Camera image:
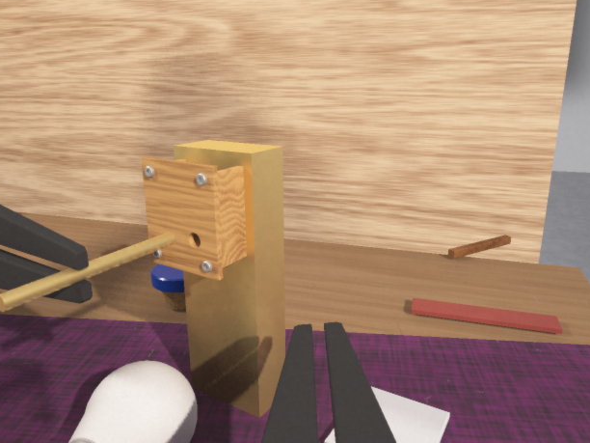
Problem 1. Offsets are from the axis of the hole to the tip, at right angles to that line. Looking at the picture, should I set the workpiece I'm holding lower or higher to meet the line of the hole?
lower
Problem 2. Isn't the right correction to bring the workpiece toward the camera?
No
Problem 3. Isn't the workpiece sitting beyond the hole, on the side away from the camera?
No
